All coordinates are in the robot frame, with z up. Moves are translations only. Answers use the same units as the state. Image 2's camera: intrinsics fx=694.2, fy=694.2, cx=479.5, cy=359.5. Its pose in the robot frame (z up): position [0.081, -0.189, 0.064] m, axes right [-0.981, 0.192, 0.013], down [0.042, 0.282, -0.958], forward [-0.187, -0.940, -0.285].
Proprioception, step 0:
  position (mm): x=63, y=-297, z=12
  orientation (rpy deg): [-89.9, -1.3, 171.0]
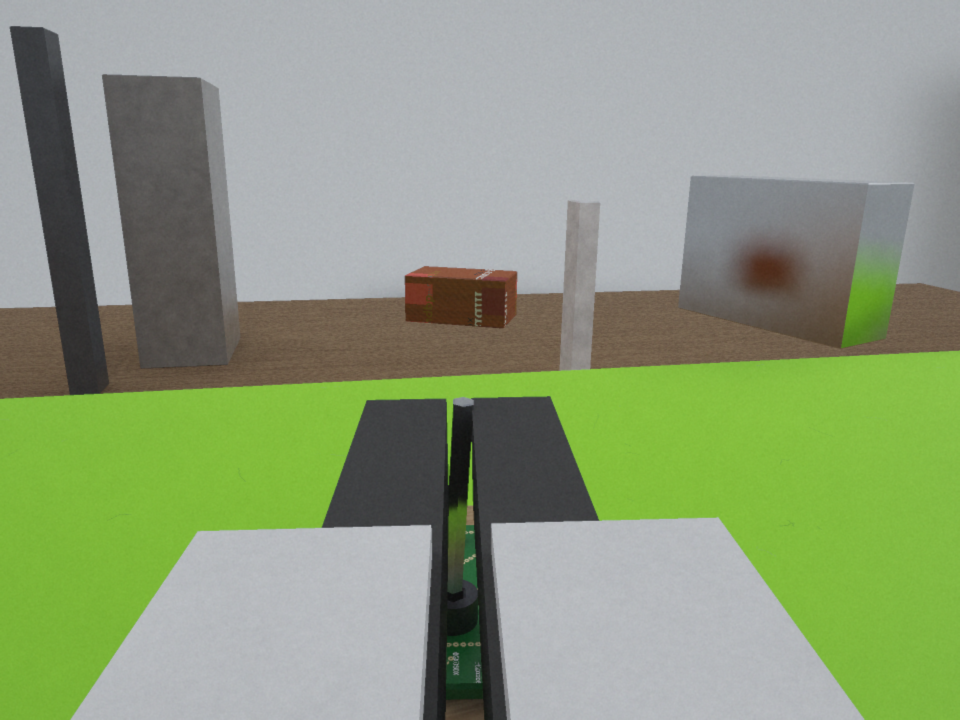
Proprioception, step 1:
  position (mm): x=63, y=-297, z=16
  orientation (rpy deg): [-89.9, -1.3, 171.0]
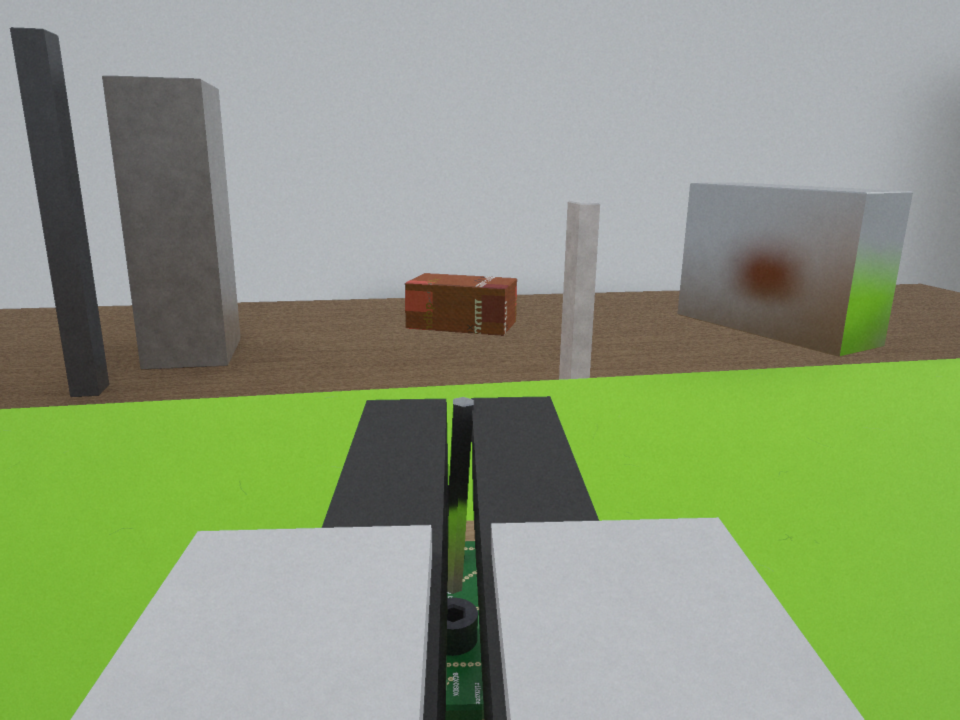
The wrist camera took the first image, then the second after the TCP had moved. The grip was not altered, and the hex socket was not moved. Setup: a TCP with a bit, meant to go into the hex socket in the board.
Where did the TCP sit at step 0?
x=63, y=-297, z=12
